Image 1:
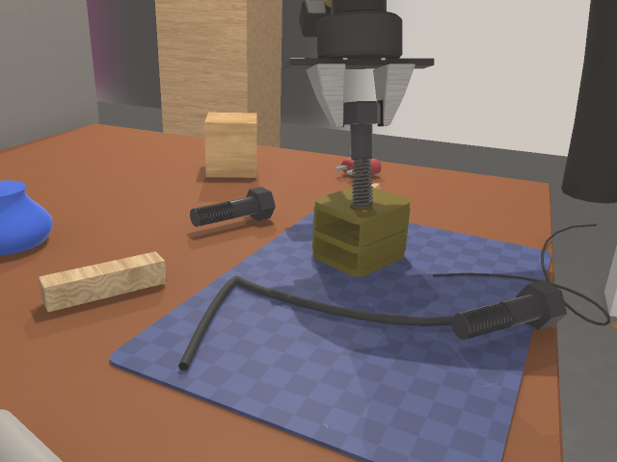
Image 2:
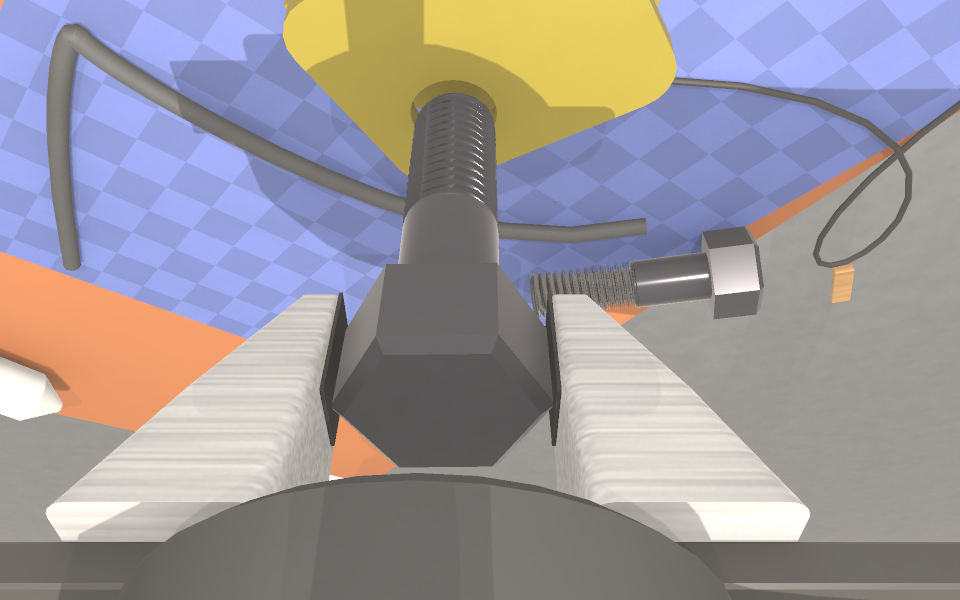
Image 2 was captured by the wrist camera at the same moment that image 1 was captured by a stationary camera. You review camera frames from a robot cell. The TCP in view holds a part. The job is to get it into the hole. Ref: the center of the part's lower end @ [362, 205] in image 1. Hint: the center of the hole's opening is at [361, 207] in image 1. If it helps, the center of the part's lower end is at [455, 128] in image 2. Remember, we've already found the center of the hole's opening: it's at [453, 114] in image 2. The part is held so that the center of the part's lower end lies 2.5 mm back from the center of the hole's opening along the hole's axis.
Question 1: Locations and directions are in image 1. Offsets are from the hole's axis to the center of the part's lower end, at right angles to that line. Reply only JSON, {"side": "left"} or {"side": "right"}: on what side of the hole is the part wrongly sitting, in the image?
{"side": "right"}
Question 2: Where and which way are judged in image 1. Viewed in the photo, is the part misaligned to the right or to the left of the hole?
Right
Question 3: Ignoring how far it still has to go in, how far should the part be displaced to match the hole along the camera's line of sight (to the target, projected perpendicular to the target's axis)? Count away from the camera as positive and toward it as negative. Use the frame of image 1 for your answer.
+2.0 mm
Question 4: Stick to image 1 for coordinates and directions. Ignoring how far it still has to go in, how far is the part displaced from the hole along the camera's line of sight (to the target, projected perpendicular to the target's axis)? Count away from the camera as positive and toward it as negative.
-2.0 mm
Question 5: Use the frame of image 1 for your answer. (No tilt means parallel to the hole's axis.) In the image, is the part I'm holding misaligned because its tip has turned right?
Yes
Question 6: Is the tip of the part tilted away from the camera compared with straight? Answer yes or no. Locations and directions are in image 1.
no
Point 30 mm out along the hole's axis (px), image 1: [363, 175]
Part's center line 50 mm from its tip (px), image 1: [361, 148]
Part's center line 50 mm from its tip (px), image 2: [449, 256]
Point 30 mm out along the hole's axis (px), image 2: [451, 209]
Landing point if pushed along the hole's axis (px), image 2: [455, 120]
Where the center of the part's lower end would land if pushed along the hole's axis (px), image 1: [362, 208]
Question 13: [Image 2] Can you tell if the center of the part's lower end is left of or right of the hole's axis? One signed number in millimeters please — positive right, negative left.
0.4
